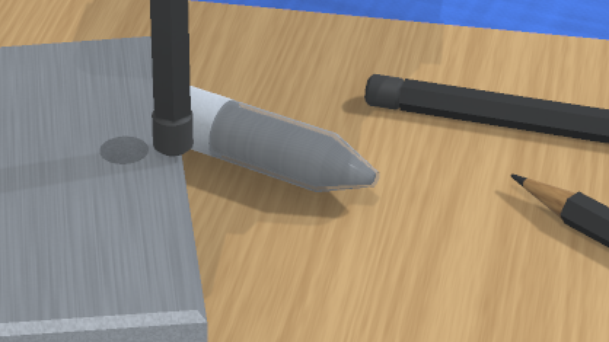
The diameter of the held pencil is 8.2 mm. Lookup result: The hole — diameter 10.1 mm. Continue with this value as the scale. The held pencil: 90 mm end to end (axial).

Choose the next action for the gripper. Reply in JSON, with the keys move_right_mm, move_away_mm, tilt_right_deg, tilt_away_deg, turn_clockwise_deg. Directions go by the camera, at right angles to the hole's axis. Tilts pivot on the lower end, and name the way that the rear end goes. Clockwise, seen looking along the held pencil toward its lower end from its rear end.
{"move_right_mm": -10.0, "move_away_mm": 1.7, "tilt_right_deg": 0, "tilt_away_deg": 0, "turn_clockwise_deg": 0}
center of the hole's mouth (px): (124, 150)
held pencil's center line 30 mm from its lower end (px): (169, 19)
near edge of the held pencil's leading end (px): (173, 156)
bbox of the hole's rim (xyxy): [99, 136, 148, 164]
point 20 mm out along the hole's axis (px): (120, 66)
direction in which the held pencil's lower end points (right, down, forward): [0.07, 0.80, 0.60]
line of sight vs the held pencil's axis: 56 degrees
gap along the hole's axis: 1 mm
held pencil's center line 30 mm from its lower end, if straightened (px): (169, 19)
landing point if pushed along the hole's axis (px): (173, 152)
